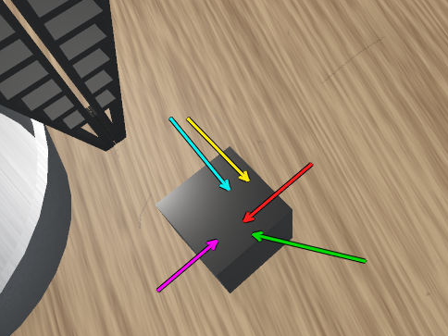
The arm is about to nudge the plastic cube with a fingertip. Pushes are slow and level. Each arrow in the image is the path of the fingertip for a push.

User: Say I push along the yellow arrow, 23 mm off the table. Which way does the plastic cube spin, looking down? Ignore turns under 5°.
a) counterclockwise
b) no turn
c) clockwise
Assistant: c
